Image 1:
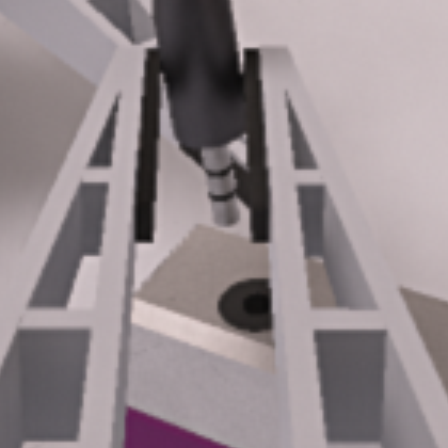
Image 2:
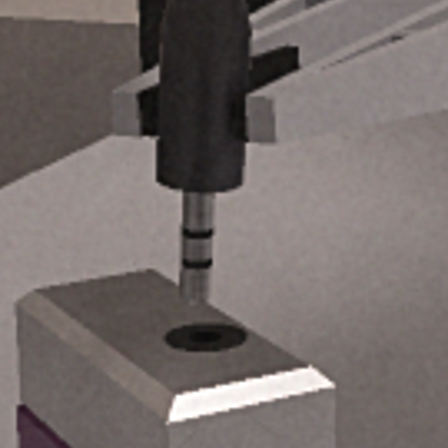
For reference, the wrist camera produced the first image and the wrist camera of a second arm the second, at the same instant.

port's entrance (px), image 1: [257, 304]
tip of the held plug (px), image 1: [227, 221]
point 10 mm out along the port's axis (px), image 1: [252, 236]
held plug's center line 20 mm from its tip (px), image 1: [204, 84]
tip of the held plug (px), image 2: [194, 299]
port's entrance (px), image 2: [205, 337]
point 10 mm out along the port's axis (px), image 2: [203, 255]
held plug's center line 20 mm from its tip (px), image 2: [201, 126]
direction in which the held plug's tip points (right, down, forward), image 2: [-0.05, 0.95, 0.30]
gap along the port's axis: 7.3 mm
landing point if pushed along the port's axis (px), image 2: [196, 360]
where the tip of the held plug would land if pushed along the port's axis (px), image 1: [230, 269]

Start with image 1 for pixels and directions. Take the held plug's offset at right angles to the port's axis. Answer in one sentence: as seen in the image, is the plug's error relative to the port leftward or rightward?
Its error is leftward.

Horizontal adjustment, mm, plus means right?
3.1 mm

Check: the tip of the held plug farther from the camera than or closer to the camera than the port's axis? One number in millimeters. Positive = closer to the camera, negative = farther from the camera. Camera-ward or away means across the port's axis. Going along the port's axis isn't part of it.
-6.9

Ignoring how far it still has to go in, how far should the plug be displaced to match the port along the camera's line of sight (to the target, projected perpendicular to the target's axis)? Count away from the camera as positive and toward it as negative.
-6.9 mm
